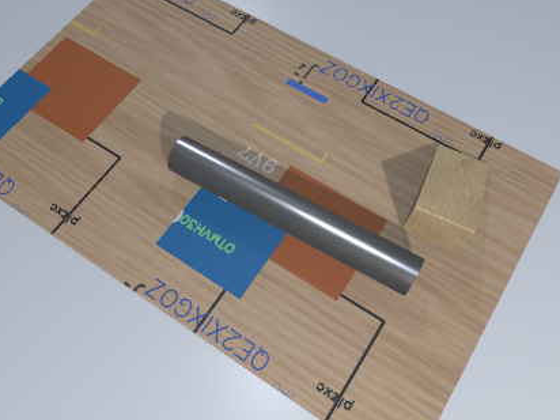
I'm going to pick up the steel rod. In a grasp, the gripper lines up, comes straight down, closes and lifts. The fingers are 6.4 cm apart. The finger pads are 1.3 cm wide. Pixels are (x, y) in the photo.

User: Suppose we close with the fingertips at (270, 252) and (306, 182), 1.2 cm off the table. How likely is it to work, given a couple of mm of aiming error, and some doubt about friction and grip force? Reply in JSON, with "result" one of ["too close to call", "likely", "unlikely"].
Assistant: {"result": "too close to call"}
